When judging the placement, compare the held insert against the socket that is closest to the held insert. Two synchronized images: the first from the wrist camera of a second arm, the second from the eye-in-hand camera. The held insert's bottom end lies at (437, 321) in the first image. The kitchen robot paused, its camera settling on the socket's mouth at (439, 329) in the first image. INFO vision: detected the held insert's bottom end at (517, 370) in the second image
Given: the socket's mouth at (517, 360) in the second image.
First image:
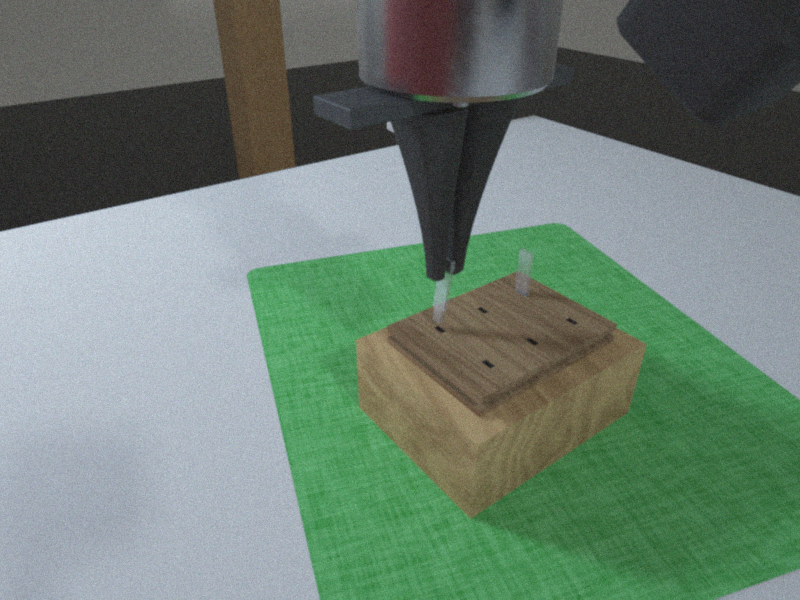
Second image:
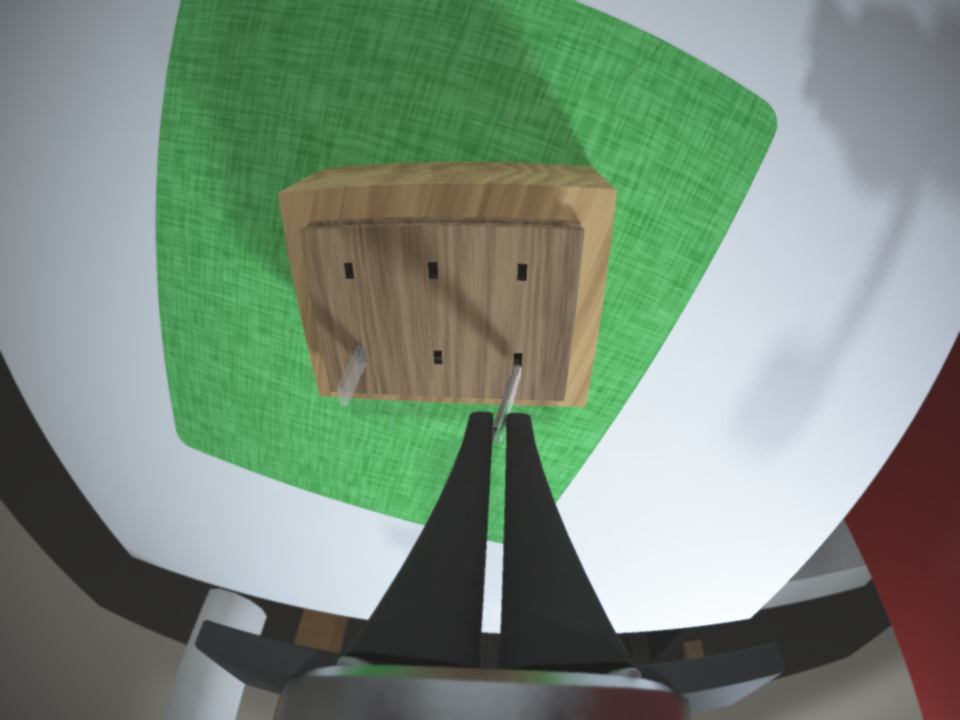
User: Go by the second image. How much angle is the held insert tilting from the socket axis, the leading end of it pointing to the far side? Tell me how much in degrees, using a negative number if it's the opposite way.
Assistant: -3.6
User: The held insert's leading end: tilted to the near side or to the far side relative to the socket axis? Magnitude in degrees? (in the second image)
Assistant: Near side, 3.6°
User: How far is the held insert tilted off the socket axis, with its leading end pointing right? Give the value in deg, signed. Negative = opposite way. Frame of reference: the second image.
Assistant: 12.1
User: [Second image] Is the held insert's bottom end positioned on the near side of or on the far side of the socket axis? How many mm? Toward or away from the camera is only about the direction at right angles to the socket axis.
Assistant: Far side, 1.6 mm
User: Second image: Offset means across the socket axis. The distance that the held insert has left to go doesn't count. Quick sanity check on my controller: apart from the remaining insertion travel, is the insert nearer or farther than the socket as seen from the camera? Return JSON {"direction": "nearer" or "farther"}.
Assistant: {"direction": "farther"}
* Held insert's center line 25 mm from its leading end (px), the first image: (446, 265)
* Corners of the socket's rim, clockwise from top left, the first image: (433, 327), (438, 325), (446, 331), (441, 333)
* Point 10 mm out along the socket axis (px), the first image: (440, 309)
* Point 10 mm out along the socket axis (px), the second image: (518, 379)
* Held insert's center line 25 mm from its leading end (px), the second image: (498, 428)
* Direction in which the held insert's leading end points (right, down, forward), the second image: [0.26, -0.60, 0.76]
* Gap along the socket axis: 3.2 mm
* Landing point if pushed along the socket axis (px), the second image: (517, 364)
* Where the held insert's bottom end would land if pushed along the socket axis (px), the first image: (437, 327)
